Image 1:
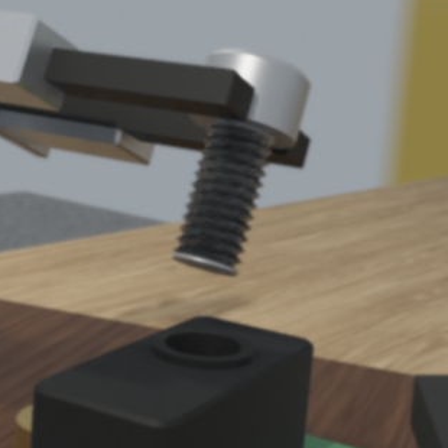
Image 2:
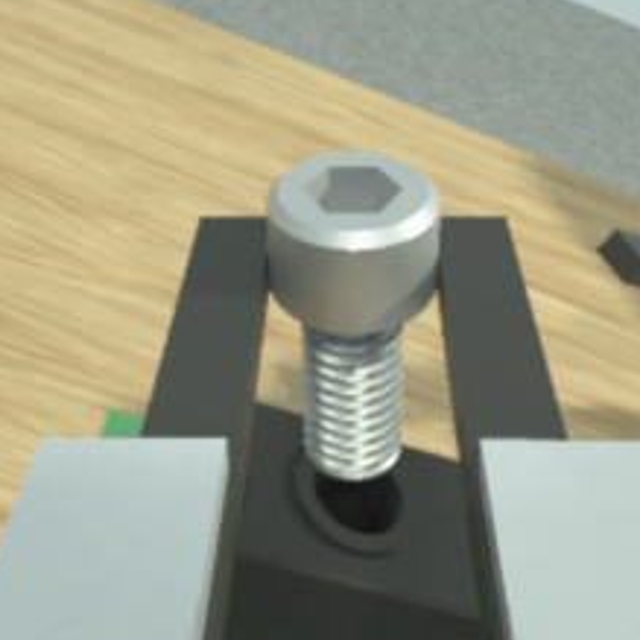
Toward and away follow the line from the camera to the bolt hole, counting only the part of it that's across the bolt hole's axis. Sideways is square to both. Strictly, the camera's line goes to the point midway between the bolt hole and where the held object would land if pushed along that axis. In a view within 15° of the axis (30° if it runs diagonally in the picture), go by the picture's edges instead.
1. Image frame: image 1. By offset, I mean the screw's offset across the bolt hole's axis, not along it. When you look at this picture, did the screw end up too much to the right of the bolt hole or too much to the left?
left

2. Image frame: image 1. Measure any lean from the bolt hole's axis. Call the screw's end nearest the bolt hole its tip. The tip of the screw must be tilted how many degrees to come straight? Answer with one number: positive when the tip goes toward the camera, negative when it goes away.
-18°

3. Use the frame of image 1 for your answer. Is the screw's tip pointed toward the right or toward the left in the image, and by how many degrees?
Toward the left, 11°

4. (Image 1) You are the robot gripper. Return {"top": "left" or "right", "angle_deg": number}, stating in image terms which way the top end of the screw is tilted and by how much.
{"top": "right", "angle_deg": 11}

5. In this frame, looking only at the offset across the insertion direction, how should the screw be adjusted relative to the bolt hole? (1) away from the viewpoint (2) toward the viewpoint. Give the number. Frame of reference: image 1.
2

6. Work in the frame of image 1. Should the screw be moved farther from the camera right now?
No

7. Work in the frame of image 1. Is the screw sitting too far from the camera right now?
Yes
